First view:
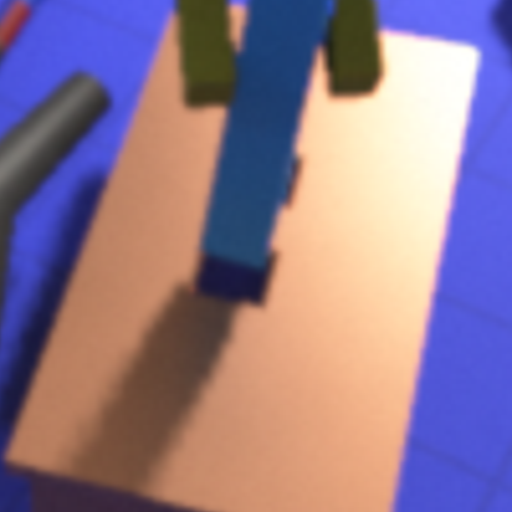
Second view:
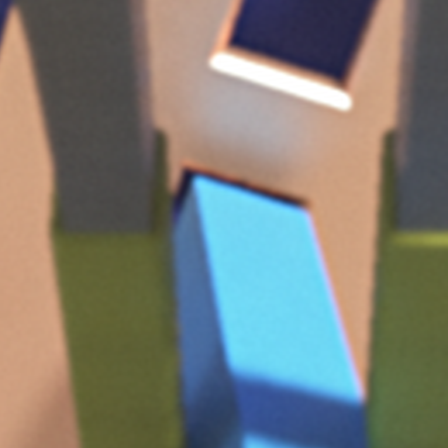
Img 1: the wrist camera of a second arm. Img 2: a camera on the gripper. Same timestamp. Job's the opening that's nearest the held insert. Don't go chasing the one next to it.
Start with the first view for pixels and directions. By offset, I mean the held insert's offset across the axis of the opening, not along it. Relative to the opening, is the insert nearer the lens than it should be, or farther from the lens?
Farther
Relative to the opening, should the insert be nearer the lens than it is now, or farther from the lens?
Nearer
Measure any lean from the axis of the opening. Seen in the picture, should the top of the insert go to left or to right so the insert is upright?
left
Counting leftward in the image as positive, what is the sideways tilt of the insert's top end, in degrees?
-3°
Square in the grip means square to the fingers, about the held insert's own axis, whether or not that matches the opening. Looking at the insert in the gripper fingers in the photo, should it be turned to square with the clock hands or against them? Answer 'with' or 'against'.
against
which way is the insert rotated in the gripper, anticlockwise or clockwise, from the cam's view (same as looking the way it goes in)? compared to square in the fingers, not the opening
clockwise
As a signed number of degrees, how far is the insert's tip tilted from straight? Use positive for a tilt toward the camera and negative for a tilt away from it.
+2°
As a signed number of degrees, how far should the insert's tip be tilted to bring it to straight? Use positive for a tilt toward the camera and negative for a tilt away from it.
-2°
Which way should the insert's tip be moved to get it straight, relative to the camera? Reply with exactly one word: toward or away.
away
